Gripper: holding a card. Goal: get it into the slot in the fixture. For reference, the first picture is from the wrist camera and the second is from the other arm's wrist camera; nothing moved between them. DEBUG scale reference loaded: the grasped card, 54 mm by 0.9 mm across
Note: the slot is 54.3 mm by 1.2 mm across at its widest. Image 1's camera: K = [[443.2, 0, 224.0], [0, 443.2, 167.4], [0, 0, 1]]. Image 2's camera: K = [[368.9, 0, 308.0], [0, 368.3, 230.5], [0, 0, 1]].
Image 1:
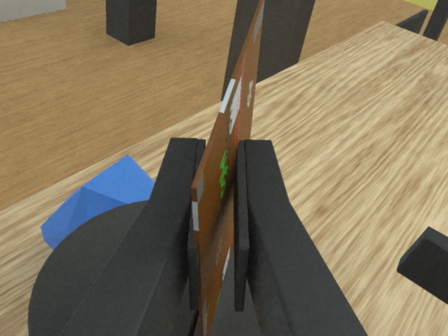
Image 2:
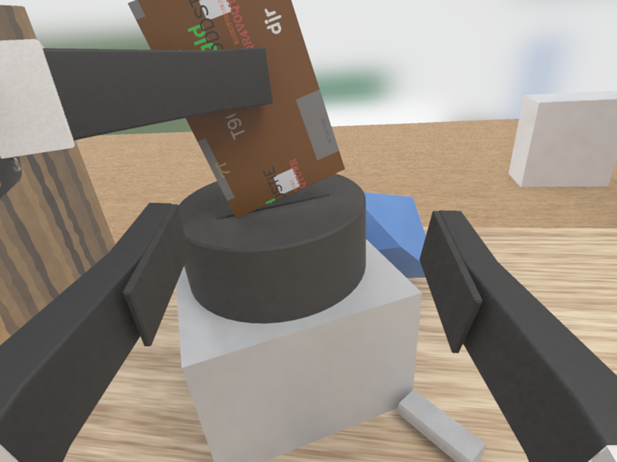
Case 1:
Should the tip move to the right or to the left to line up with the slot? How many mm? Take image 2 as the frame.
7.8 mm left
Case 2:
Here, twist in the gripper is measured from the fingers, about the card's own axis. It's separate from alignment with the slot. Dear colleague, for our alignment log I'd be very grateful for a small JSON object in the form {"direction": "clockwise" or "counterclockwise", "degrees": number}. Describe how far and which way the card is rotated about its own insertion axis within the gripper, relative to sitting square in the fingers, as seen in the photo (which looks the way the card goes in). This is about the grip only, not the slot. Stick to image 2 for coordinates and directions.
{"direction": "clockwise", "degrees": 13.3}
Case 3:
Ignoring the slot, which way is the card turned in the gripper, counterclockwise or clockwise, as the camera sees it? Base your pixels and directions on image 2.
It's turned clockwise in the gripper.
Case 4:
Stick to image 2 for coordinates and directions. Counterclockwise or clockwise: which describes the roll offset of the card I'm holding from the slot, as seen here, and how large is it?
Clockwise, 2.3°.
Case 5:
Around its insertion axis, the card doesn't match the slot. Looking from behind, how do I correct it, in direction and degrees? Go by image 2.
Counter-clockwise by 2.3°
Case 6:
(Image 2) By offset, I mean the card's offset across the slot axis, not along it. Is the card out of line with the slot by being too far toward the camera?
Yes
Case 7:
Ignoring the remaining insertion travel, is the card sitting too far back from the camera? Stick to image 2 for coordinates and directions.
No.
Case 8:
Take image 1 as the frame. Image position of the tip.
(224, 271)
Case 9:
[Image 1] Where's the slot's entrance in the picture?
(202, 296)
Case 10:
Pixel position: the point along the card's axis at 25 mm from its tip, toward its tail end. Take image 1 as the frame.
(226, 235)
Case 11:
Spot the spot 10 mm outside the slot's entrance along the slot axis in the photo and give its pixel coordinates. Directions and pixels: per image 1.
(205, 277)
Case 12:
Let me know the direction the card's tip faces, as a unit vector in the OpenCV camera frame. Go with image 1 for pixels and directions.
[-0.02, 0.61, 0.79]
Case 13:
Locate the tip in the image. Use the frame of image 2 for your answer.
(291, 193)
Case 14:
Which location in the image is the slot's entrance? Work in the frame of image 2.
(275, 206)
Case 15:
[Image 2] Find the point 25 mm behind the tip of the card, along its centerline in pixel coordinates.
(270, 141)
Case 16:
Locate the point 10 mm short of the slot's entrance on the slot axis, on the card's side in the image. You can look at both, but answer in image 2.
(273, 186)
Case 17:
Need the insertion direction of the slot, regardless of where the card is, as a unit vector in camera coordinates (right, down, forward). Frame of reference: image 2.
[0.07, 0.87, 0.48]
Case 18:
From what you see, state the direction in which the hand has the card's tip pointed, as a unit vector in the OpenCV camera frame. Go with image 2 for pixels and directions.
[0.33, 0.82, 0.46]
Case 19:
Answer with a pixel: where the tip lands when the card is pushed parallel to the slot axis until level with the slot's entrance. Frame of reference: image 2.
(293, 207)
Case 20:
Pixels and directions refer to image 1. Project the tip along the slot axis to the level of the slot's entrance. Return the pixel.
(221, 284)
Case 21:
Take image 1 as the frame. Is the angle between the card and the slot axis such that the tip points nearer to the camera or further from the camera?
further
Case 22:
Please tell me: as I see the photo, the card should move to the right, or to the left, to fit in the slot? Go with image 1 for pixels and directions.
To the left
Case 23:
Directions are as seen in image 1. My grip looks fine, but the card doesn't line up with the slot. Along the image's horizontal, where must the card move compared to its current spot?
To the left of it.
